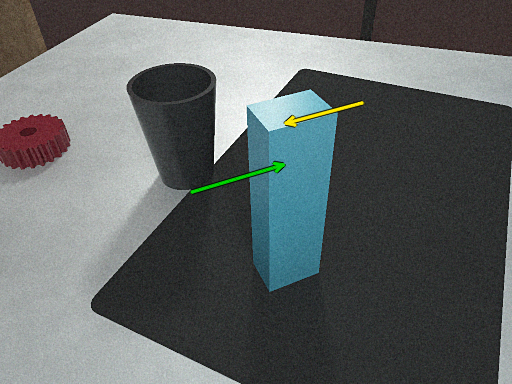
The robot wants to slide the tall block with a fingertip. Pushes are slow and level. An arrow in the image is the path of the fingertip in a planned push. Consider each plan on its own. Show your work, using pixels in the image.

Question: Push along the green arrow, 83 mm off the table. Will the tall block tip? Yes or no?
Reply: Center of mass: [287, 201]
Path: [192, 192] to [282, 164]
The push is 83 mm up, and the edge of the base is 17 mm past the center of mass.
Tipping takes table friction over about 0.2, and most tables have more.
Answer: Yes

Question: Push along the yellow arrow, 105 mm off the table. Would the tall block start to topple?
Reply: Center of mass: [287, 201]
Path: [362, 102] to [286, 123]
The push is 105 mm up, and the edge of the base is 17 mm past the center of mass.
Tipping takes table friction over about 0.2, and most tables have more.
Answer: Yes
